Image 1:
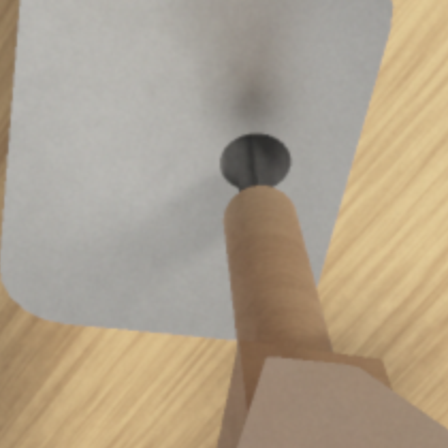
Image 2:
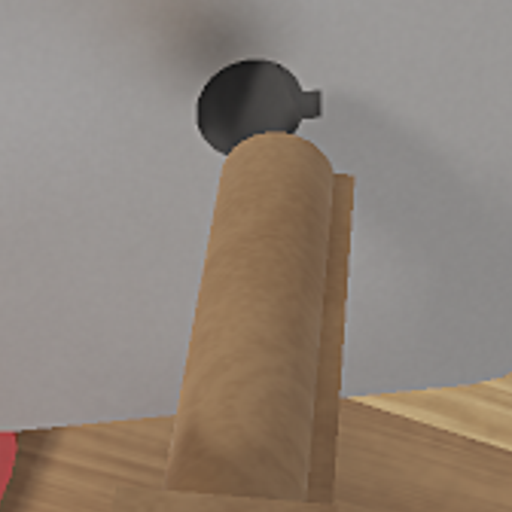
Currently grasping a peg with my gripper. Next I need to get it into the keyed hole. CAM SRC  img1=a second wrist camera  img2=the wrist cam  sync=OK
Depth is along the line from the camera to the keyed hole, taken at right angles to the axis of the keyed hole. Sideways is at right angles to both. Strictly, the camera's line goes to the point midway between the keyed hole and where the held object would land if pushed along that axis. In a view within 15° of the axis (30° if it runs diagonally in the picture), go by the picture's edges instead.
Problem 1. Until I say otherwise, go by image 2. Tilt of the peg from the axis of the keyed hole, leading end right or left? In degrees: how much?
Right, 15°

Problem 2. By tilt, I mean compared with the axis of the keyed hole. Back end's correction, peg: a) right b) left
a

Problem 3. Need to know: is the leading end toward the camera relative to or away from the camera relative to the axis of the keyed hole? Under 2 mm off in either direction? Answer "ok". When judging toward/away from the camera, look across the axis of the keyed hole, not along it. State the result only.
ok

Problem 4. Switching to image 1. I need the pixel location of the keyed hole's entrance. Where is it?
(255, 162)

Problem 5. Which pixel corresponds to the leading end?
(260, 218)

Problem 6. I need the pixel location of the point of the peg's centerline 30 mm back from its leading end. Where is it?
(280, 325)

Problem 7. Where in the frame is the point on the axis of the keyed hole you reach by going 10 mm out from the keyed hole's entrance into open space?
(259, 206)

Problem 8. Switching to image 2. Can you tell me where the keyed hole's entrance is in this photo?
(250, 109)

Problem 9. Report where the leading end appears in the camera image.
(278, 179)

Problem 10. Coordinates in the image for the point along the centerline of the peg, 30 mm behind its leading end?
(248, 401)

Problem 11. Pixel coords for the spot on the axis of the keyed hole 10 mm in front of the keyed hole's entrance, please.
(272, 163)

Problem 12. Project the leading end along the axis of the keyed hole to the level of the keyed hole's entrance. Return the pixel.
(250, 110)

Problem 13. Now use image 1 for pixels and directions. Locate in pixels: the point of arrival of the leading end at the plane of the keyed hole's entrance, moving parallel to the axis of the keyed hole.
(254, 162)
